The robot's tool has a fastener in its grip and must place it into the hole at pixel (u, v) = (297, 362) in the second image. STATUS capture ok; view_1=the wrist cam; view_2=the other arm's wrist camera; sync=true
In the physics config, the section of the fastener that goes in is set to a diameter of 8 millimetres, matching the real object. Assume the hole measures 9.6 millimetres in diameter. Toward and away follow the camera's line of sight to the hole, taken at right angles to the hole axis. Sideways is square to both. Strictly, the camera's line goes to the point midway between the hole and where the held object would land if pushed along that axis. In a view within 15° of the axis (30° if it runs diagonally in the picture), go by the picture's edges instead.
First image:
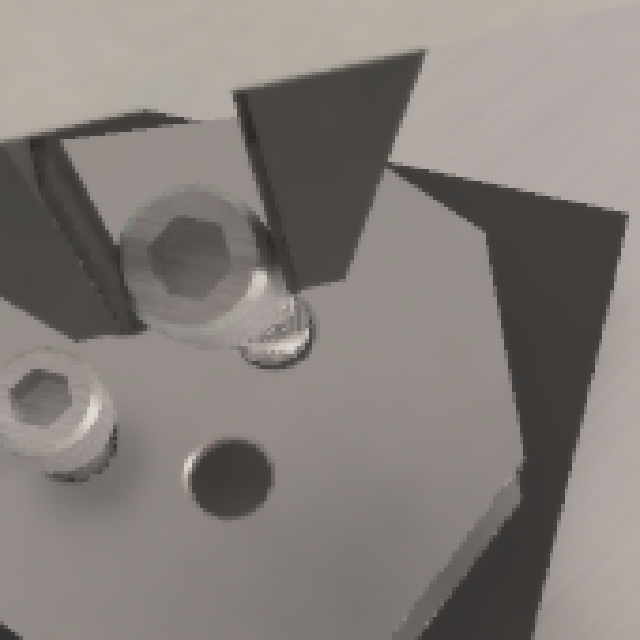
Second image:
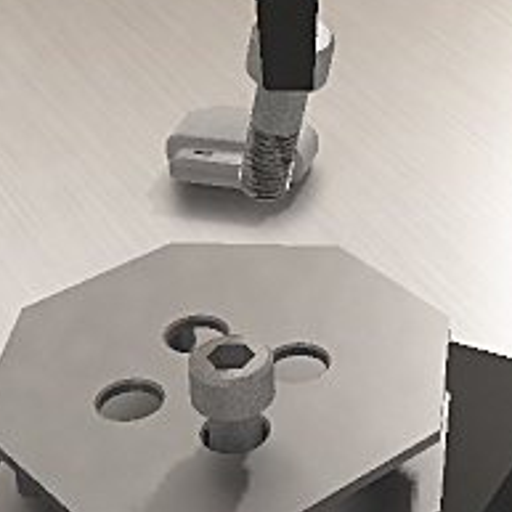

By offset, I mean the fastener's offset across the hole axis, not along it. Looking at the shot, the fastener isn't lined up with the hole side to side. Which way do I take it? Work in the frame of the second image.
Right
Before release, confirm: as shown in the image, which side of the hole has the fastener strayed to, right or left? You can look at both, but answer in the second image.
Left
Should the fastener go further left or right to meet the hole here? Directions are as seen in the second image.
right
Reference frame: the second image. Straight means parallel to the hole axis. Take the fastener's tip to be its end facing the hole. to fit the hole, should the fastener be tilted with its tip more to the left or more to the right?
right
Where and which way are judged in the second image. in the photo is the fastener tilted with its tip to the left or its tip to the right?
left
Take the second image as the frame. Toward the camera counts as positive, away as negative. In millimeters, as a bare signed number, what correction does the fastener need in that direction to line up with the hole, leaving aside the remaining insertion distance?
9.9
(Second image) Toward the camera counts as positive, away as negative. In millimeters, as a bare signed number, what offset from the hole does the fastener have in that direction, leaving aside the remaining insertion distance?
-9.9
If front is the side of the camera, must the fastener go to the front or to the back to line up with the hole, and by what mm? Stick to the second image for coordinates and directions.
To the front, 9.9 mm.
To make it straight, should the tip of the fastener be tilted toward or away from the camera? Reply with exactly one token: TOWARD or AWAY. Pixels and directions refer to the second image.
TOWARD
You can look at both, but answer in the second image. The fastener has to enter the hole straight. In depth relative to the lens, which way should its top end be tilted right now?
Away from the lens
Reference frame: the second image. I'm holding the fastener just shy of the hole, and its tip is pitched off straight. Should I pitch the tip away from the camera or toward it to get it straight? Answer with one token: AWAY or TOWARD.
TOWARD
